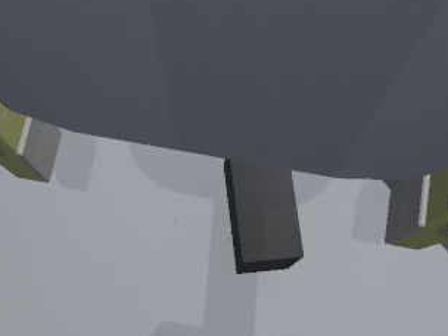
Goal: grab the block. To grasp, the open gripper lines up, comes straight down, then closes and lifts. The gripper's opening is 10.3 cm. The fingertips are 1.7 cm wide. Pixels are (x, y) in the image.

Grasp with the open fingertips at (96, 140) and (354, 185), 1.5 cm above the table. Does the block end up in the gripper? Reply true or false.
true
